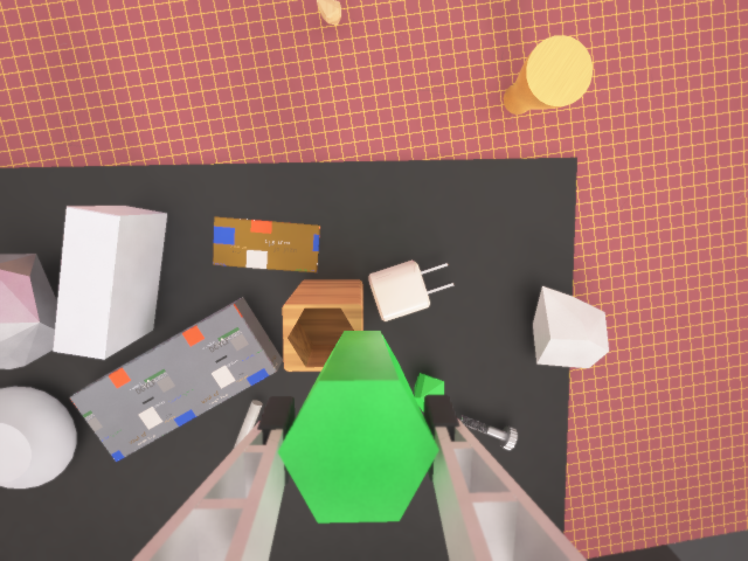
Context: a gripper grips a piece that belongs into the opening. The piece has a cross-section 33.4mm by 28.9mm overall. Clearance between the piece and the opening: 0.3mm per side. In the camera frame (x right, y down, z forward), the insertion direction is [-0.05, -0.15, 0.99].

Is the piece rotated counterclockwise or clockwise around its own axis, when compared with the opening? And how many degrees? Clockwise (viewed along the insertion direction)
0 deg
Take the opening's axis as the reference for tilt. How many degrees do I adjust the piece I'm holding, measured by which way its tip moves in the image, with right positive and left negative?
-2°
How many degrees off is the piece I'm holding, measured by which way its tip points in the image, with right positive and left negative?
2°
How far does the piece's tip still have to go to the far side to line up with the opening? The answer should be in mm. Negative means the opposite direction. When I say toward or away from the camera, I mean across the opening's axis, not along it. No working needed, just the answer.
-6.1
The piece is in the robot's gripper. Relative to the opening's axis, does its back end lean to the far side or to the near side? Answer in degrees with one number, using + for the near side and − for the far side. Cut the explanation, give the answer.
10
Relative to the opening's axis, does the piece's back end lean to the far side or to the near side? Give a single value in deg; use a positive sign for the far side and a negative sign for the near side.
-10
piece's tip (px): [362, 361]
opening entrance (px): [323, 337]
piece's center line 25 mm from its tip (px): [361, 370]
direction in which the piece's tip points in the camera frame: [-0.05, 0.03, 1.00]
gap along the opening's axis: 10.0 mm
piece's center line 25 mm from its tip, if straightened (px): [362, 381]
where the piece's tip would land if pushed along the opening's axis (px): [362, 354]
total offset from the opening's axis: 20.8 mm
